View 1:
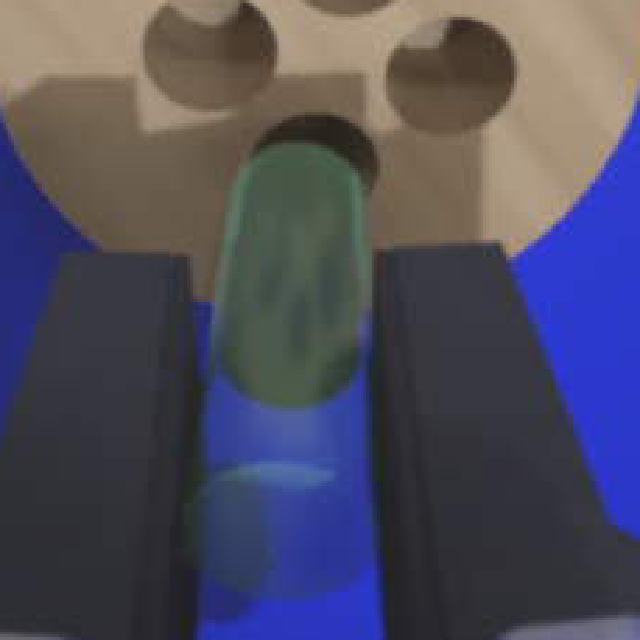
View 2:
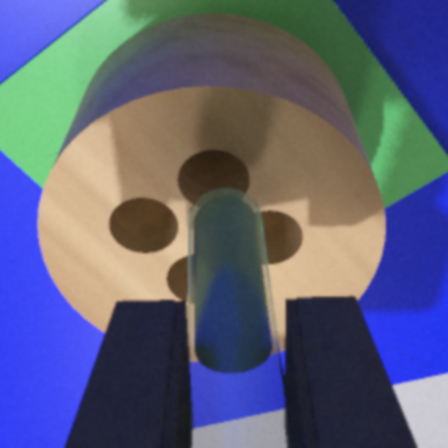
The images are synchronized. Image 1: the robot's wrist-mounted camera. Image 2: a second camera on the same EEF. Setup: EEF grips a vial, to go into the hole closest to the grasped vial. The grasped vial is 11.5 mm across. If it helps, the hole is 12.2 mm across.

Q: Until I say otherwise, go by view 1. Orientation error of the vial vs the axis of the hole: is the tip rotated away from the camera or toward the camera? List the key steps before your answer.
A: Tip at (297, 196)
30 mm back along its center line: (287, 403)
If it were straight, that would be at (307, 428)
The difference has a component of 25.1 px toward the camera
At about 10.74 px/mm, that's 25.1 / 10.74 = 2.3 mm
Its tail end leans asin(2.3 / 30) = 4° that way, so its tip points away from the camera
=> Away
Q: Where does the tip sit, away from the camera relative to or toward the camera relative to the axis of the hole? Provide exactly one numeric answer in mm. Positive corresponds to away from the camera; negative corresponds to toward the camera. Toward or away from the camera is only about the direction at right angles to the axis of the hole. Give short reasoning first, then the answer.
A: View 1: tip at (297, 196), hole at (314, 169)
View 2: tip at (224, 214), hole at (213, 180)
Let g be the gap along the axis, d the offset away from view 1's camera, and s the offset to the right in view 1
s ≈ -1.7 mm
In view 1 it looks 2.2 mm out along the axis: 0.52 g + 0.86 d + 0.01 s = 2.2
In view 2 it looks 5.2 mm out along the axis: 0.57 g - 0.81 d + 0.08 s = 5.2
Solving: g = 7.0 mm, d = -1.7 mm
=> -1.7
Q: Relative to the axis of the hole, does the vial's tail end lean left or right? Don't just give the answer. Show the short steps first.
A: Tip at (297, 196)
30 mm back along its center line: (287, 403)
If it were straight, that would be at (307, 428)
The difference has a component of 18.5 px left
At about 15.14 px/mm, that's 18.5 / 15.14 = 1.2 mm
Its tail end leans asin(1.2 / 30) = 2° that way, so its tip points right
=> Left
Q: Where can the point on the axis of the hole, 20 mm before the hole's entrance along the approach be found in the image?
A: (323, 297)
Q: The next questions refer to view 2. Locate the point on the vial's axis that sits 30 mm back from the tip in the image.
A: (236, 390)
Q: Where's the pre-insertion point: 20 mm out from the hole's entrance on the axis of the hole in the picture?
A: (211, 264)
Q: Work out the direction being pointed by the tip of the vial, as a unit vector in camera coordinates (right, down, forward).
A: [-0.05, -0.50, 0.87]
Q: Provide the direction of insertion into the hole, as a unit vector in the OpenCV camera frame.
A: [0.00, -0.43, 0.90]
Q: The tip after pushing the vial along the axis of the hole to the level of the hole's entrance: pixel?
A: (224, 187)
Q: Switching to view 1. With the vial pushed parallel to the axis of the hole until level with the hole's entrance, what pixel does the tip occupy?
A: (295, 156)
